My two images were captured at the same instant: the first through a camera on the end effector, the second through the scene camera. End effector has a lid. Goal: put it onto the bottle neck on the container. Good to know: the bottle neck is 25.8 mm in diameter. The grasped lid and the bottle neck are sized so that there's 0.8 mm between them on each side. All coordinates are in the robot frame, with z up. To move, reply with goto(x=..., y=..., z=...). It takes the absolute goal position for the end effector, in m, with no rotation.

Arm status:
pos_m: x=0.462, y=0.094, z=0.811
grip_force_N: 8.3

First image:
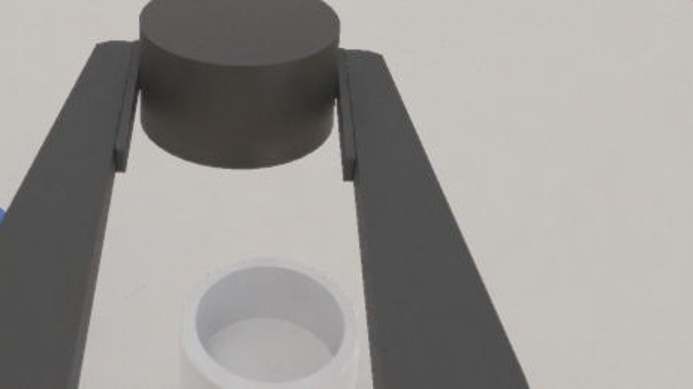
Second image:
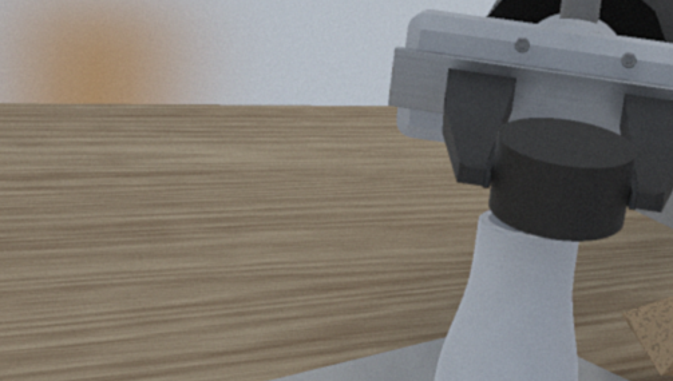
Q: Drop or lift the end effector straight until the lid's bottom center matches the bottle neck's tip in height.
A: goto(x=0.462, y=0.094, z=0.799)

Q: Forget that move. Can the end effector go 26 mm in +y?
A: goto(x=0.462, y=0.120, z=0.811)

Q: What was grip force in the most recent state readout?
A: 8.3 N
